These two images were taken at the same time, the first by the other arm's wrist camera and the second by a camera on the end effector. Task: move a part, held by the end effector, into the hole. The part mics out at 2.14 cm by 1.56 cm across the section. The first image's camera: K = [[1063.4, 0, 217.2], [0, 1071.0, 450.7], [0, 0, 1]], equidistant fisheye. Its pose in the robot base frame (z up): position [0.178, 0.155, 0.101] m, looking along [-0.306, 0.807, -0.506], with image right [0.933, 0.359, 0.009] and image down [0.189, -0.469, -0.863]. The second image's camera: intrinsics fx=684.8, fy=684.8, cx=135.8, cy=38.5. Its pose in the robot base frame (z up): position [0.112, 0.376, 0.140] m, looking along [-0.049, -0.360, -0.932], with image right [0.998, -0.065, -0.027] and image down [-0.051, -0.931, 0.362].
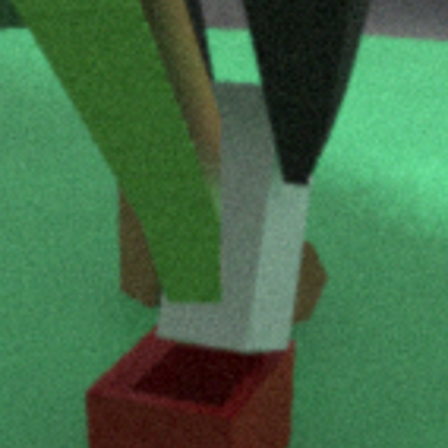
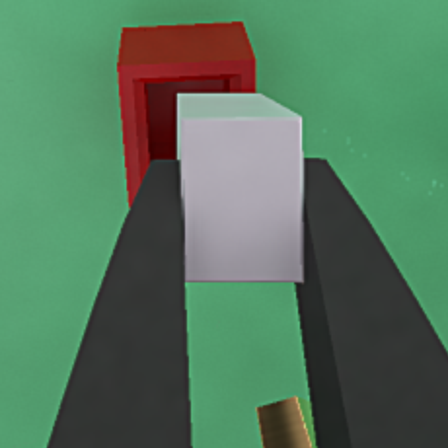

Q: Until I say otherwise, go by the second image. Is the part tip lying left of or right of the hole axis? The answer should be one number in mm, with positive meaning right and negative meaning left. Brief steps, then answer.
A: Tip at (218, 149), hole at (189, 136)
Gap along the axis ≈ 5.0 mm
Pushed straight in, it lands at (216, 136)
Its miss has a component of 27.1 px right
Scale that way ≈ 5.08 px/mm
Offset = 27.1 / 5.08 = 5.3 mm
So: 5.3
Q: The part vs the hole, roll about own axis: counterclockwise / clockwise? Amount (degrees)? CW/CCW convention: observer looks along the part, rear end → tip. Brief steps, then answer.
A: Across its tip, its midline runs from (177, 149) to (259, 149)
Matched to the hole, that would run from (177, 151) to (259, 147)
So it's rolled about 2° clockwise
So: clockwise, 2 degrees
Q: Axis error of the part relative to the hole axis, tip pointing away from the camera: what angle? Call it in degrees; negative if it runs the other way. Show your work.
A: If it were straight, the part would be seen about 31° from end-on
It's seen about 10° from end-on
Its rear end leans 31 - 10 = 21° towards the camera, so its tip points away from the camera
So: 21
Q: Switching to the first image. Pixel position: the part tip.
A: (224, 343)
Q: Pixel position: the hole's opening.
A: (195, 364)
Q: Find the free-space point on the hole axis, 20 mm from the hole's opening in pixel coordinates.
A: (195, 254)
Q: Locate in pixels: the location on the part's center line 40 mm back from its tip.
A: (258, 108)
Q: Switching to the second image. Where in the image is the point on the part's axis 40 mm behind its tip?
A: (240, 196)
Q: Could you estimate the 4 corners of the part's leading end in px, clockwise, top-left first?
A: (176, 93), (259, 92), (260, 205), (178, 205)
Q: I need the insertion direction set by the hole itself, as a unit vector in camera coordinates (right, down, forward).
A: [0.03, -0.36, 0.93]
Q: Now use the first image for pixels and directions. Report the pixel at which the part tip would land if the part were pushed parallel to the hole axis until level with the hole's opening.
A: (223, 370)
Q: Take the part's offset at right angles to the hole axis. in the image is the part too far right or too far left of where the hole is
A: too far right
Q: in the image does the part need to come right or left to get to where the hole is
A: left
